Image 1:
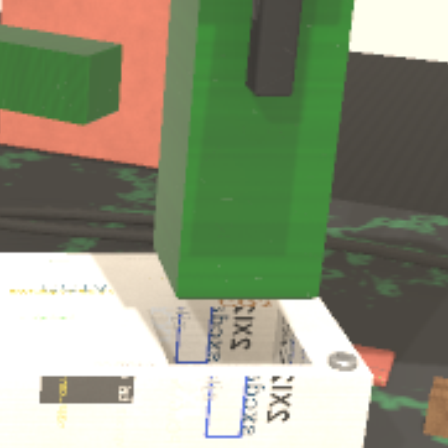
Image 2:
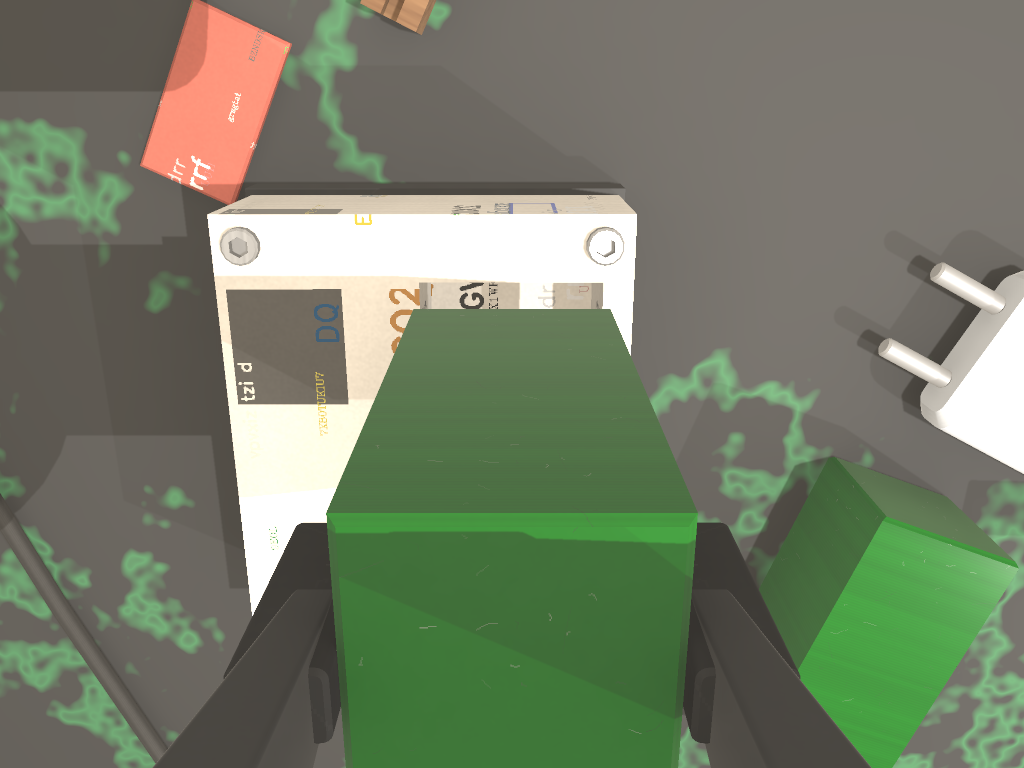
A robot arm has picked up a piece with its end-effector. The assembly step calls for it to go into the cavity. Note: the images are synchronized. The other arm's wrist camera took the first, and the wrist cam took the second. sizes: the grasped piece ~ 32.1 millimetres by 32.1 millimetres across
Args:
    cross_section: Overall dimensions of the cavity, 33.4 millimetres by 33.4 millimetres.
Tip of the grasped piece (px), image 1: [231, 273]
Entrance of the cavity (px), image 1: [226, 334]
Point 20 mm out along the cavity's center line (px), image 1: [233, 256]
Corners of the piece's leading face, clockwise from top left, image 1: [156, 250], [279, 250], [312, 299], [178, 299]
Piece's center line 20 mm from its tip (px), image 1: [239, 192]
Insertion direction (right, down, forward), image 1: [-0.03, 0.92, 0.39]
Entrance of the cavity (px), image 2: [511, 370]
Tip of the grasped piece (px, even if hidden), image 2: [511, 399]
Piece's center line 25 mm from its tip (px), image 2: [511, 459]
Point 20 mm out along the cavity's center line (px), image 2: [511, 407]
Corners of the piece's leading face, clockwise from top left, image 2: [419, 312], [604, 312], [598, 480], [425, 480]
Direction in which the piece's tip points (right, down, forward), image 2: [0.00, -0.33, 0.94]
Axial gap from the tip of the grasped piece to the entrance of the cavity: 16 mm
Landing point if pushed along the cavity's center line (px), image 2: [511, 370]
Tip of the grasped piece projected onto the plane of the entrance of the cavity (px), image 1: [225, 334]
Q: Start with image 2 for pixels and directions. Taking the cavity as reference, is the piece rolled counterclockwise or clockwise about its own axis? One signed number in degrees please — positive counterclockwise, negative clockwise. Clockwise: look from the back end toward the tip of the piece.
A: 0
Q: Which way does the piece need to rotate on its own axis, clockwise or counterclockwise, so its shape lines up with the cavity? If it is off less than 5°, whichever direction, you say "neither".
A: neither
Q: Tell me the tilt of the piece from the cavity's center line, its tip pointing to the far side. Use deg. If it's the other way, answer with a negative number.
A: 0
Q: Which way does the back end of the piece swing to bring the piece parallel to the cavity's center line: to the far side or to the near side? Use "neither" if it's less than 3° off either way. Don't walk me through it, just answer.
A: neither
